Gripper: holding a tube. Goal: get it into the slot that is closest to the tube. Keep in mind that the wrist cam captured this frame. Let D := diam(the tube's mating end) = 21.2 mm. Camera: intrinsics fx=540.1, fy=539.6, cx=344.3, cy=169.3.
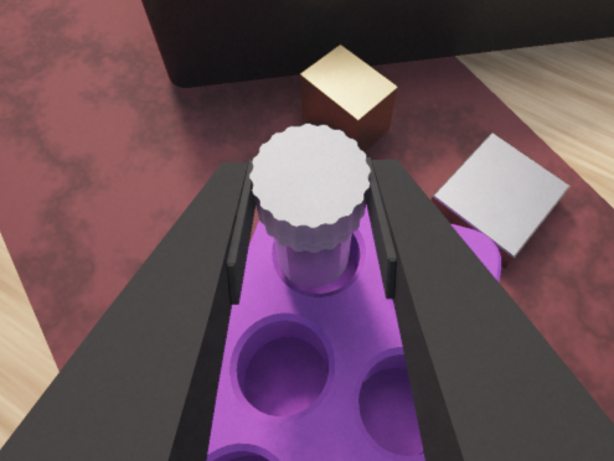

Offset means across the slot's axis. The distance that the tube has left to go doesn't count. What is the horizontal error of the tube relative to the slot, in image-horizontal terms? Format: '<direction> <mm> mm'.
left 1.8 mm
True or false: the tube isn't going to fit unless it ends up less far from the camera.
False
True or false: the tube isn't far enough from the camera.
True
